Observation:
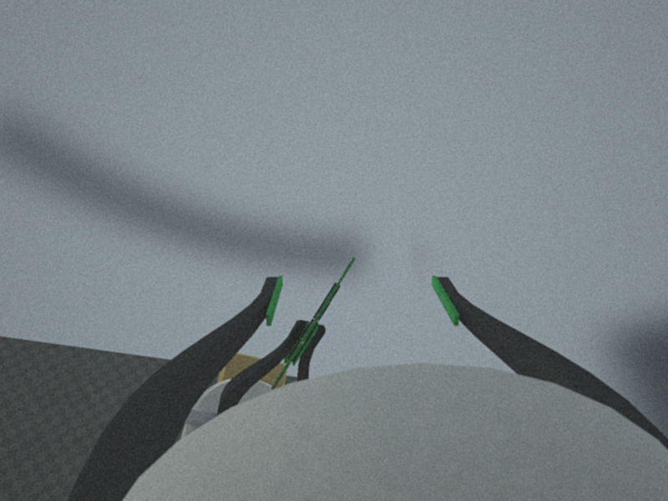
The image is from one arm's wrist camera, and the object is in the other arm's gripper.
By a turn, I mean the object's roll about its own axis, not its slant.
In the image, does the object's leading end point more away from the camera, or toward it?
Toward

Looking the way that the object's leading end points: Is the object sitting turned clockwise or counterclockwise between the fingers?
Counterclockwise

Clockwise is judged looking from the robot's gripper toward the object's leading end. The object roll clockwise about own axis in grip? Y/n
No

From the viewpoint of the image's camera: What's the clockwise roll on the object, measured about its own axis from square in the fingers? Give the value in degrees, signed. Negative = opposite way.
23
